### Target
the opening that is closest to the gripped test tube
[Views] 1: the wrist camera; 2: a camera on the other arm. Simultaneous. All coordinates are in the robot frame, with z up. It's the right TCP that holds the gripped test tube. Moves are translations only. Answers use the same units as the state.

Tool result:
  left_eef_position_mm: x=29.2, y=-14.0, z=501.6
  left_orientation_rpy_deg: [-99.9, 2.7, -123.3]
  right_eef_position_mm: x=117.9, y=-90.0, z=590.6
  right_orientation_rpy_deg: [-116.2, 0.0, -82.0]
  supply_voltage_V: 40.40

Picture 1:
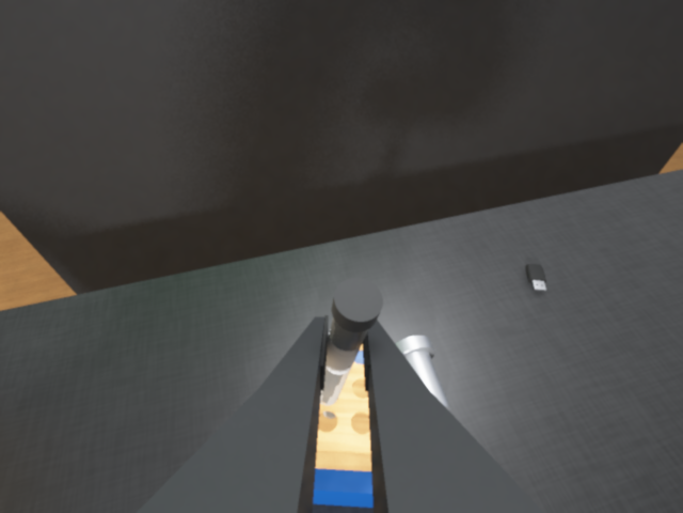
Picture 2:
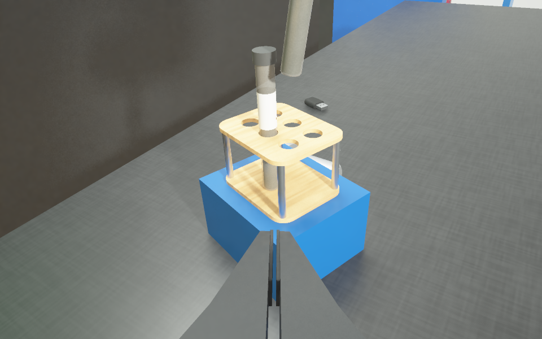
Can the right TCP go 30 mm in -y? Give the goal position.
x=117.9, y=-120.0, z=590.6
